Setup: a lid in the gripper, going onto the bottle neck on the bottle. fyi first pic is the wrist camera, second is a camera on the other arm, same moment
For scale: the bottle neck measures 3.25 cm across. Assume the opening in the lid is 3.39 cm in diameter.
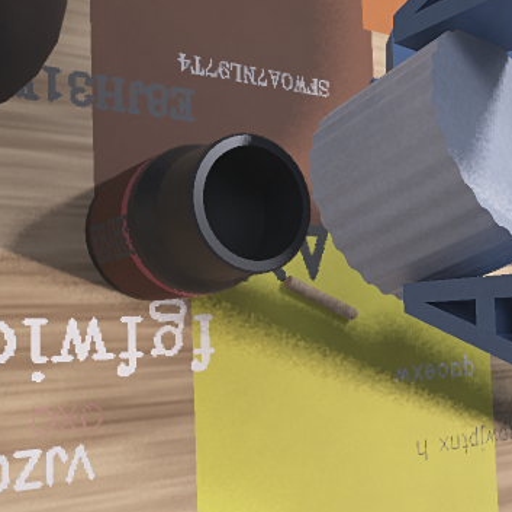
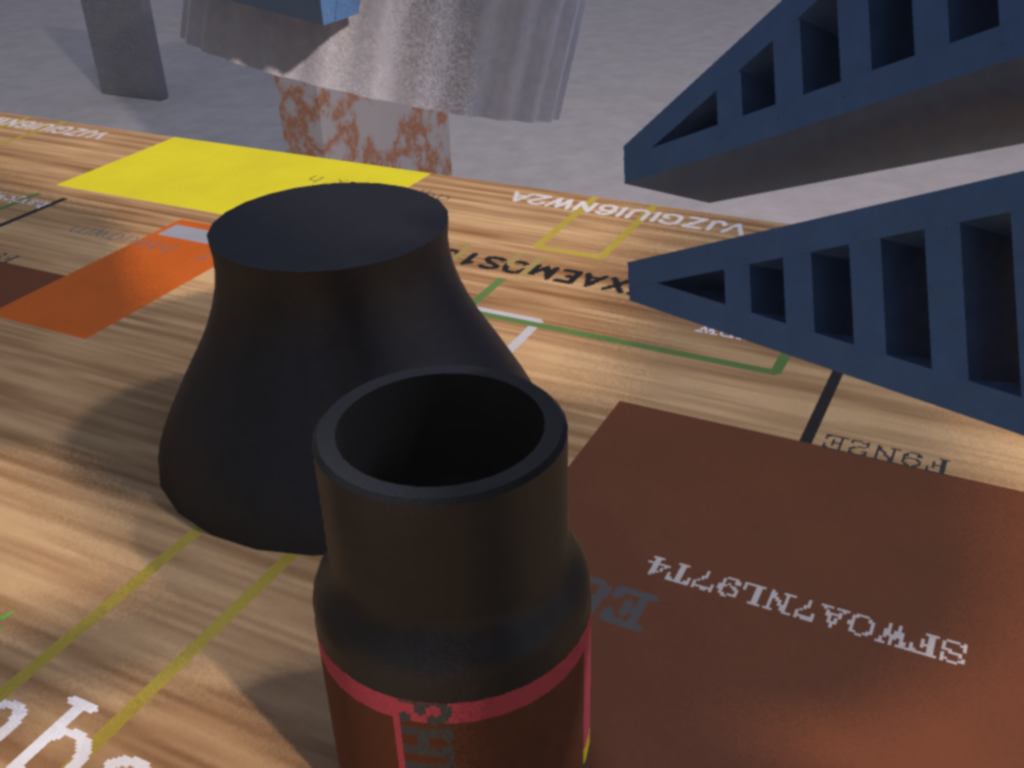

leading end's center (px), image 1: (386, 201)
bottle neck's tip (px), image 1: (255, 202)
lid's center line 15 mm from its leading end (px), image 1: (451, 166)
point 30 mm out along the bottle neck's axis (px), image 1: (333, 179)
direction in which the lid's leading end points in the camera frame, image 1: [-0.66, 0.32, 0.68]
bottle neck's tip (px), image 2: (440, 425)
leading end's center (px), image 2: (376, 74)
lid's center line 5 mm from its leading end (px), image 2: (385, 23)
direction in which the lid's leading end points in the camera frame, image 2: [-0.22, 0.91, 0.35]
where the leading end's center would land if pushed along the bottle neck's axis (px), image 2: (412, 453)
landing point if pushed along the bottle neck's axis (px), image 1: (256, 233)
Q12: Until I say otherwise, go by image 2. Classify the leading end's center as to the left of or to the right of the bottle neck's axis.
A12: left
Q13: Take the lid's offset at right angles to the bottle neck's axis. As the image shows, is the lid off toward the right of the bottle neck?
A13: No
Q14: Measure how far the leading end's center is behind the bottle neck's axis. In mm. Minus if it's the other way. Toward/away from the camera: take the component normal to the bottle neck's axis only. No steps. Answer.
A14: -5.8
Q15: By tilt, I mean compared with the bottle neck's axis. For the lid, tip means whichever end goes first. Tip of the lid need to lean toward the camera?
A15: No
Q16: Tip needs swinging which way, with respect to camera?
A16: Away from the camera.
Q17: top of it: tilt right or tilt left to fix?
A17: left
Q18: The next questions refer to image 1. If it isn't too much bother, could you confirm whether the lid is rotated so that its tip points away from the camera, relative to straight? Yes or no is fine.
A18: No
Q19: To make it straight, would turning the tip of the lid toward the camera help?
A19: No
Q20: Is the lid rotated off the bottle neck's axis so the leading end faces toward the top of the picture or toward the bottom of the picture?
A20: down
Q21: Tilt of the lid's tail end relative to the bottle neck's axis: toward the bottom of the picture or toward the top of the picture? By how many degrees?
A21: up, 12°
